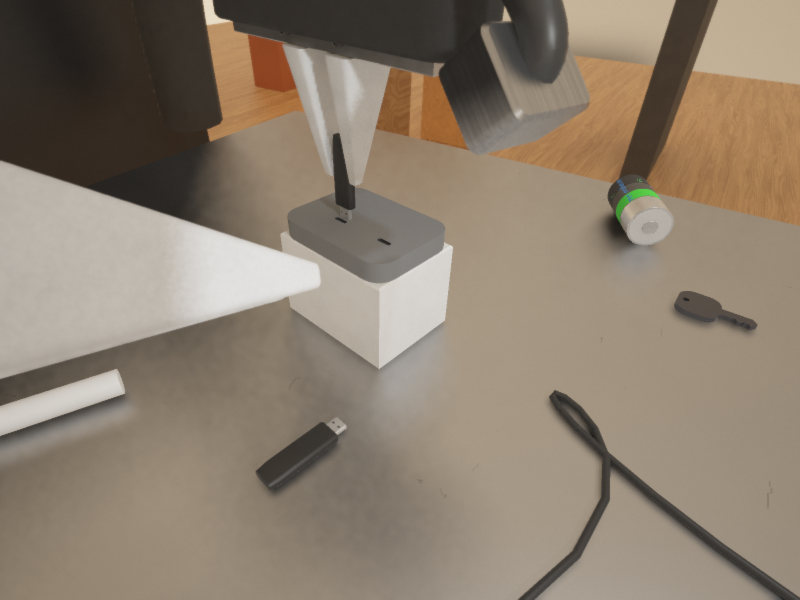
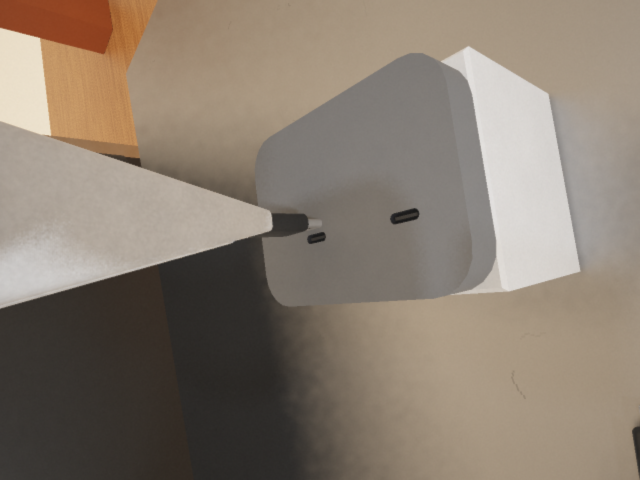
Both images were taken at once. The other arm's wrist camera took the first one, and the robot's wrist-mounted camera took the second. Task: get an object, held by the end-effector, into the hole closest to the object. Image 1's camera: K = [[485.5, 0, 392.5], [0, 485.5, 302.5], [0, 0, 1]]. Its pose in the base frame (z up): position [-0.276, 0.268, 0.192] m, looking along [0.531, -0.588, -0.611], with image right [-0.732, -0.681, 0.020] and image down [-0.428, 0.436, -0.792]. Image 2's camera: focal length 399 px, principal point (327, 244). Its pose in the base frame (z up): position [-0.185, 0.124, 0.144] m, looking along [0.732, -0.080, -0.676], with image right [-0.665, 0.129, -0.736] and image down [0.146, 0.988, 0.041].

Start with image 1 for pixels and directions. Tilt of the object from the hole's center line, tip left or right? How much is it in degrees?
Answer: 0°
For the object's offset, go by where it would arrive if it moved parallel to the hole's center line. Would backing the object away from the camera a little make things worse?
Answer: Yes
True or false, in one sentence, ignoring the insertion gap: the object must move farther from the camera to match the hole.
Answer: False, it must not move farther from the camera.
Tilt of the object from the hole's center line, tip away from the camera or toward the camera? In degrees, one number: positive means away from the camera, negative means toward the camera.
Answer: 0
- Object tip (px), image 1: (346, 217)
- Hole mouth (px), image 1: (340, 220)
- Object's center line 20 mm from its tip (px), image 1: (344, 183)
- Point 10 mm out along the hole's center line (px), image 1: (340, 203)
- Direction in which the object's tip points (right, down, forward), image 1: [-0.02, 0.79, 0.61]
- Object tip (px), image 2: (313, 225)
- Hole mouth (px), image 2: (316, 238)
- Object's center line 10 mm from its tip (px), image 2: (286, 225)
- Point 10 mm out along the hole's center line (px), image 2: (289, 239)
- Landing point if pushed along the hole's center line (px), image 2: (314, 225)
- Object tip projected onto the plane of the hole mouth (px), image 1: (346, 217)
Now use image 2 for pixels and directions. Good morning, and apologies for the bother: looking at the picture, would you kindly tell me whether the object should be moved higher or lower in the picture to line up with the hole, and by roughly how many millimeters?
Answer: Lower, by 3.9 mm
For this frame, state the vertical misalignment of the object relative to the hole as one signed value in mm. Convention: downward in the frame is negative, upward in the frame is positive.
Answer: +3.9 mm
